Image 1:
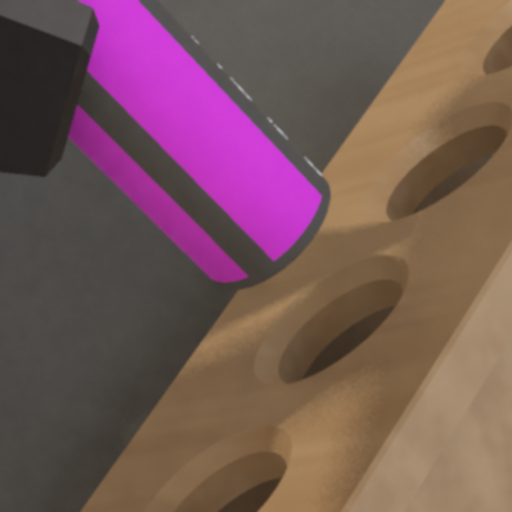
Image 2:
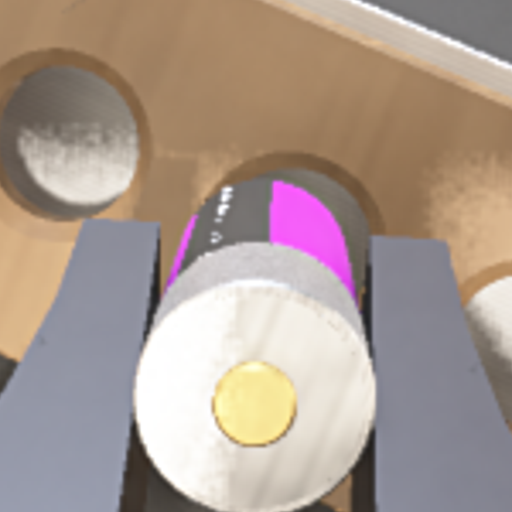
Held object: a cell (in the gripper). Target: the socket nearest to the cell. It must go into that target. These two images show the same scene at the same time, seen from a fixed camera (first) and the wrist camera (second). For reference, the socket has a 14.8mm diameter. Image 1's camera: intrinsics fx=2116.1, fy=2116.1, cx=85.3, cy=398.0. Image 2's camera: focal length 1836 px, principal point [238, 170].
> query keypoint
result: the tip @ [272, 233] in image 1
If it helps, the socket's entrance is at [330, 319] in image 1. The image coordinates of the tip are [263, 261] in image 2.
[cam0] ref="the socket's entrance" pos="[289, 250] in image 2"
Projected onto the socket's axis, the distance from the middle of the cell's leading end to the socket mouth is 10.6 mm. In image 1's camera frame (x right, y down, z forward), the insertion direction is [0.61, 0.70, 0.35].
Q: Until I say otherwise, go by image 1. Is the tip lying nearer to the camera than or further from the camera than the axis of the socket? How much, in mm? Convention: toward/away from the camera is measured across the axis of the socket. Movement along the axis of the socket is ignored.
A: 0 mm

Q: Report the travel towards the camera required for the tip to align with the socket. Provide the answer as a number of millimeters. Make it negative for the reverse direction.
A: 0

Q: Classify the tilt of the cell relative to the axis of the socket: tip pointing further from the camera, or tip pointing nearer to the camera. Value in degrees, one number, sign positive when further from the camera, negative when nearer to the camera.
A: 8

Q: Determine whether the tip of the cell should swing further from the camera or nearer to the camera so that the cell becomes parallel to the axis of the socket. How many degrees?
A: 8 deg nearer

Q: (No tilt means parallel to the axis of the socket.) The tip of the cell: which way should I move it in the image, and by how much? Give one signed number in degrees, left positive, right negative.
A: 5°

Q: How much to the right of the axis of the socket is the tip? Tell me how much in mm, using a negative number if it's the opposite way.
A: 1

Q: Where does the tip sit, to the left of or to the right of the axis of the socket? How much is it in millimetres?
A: 1 mm right
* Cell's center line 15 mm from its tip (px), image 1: [172, 130]
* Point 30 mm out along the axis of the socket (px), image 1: [142, 84]
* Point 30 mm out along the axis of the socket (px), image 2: [225, 309]
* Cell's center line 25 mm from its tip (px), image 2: [259, 318]
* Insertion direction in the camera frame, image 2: [0.19, -0.11, 0.98]
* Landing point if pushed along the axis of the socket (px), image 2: [283, 243]
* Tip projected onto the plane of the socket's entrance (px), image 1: [336, 313]

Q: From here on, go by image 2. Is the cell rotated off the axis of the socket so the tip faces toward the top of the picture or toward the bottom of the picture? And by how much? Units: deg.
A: 0 deg

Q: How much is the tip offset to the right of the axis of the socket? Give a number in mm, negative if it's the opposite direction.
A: -1

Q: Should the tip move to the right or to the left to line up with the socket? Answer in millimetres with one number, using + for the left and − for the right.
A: -1

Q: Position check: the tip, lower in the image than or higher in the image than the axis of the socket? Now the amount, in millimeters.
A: 1 mm higher

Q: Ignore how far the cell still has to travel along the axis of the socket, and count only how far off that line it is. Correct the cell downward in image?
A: Yes
